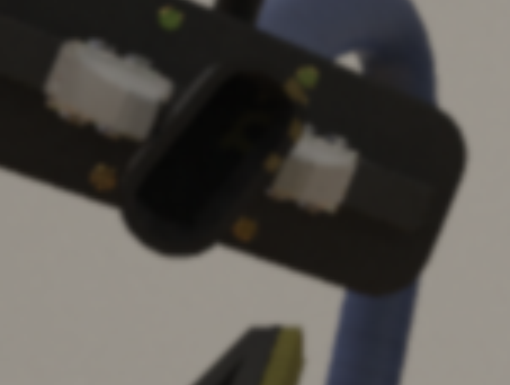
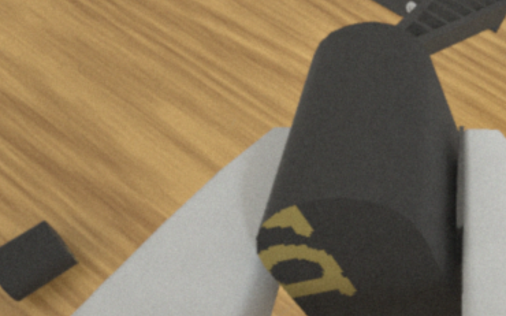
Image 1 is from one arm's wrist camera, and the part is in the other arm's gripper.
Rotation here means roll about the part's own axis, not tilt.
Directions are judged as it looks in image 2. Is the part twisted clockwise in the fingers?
No
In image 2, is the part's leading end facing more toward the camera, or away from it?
Away
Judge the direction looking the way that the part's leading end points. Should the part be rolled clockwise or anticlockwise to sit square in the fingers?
Clockwise
